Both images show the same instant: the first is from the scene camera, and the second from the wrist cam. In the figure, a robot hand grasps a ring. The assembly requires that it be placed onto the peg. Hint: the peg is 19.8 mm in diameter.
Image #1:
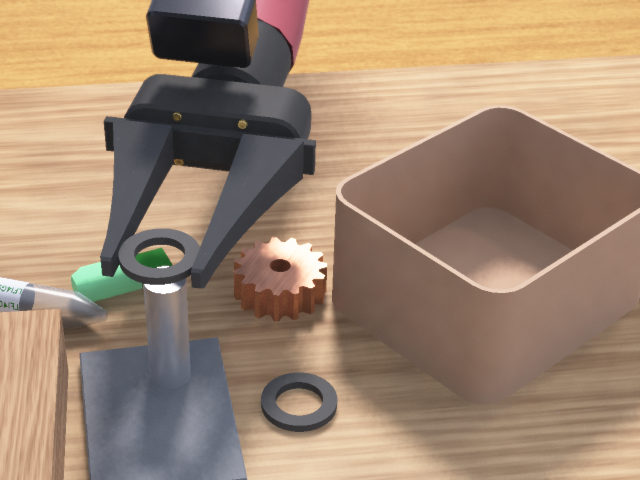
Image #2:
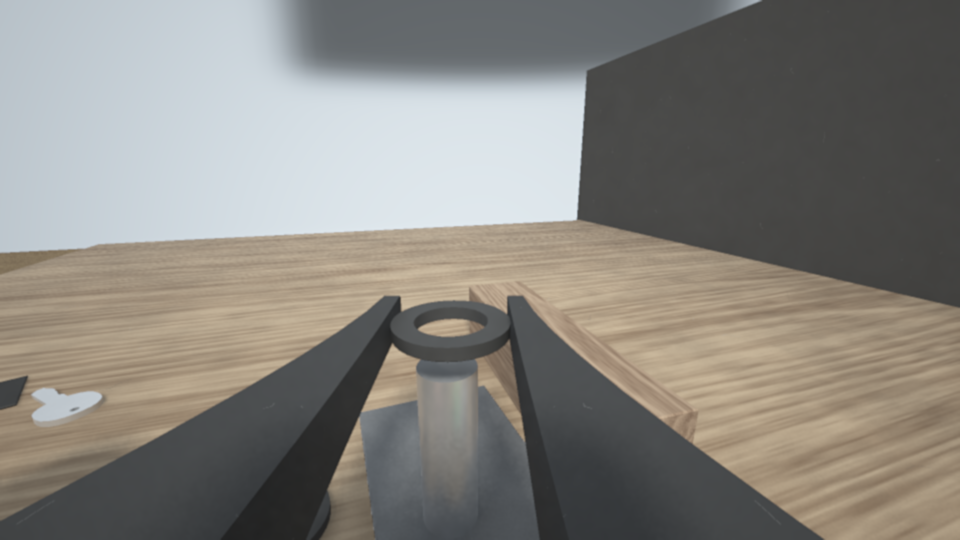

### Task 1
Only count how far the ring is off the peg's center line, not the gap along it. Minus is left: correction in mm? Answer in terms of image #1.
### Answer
1.6 mm
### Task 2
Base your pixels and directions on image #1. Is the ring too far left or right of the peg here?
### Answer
left
